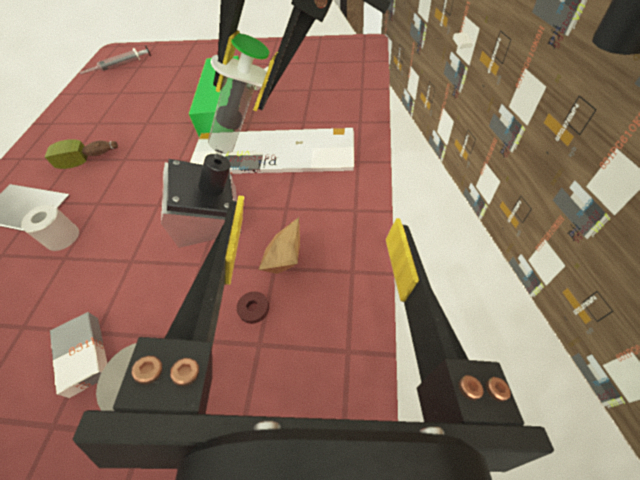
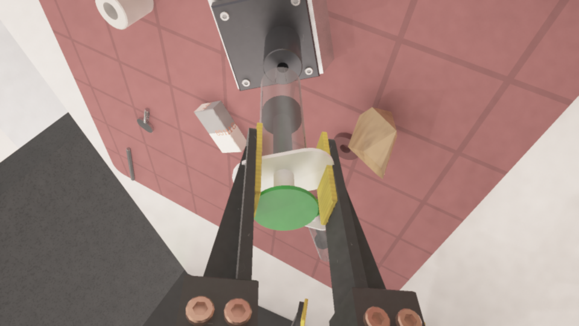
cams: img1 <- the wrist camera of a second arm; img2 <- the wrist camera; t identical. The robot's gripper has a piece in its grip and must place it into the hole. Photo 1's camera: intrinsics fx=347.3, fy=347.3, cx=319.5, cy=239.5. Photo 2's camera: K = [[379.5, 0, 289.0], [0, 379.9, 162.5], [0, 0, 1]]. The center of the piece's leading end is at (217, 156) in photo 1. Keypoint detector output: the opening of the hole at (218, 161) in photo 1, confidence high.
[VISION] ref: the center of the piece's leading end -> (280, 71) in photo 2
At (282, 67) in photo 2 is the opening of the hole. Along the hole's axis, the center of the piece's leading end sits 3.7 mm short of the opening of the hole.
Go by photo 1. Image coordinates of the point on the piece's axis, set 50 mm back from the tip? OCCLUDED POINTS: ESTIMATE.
(235, 95)
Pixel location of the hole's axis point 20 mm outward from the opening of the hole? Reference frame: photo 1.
(224, 139)
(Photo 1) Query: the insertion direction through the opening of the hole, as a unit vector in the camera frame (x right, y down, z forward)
[-0.41, 0.61, 0.68]
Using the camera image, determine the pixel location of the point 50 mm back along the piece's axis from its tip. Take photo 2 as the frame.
(282, 142)
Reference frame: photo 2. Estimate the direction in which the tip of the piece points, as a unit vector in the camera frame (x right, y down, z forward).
[-0.03, -0.71, 0.70]
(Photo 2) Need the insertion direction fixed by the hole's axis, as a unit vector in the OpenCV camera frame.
[-0.02, -0.68, 0.73]
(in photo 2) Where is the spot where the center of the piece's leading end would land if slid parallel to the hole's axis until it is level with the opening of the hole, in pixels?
(280, 67)
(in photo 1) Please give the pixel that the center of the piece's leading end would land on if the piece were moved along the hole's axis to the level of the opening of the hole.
(216, 161)
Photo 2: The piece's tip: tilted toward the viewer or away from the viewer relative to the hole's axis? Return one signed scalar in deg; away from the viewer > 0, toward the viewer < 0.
-2
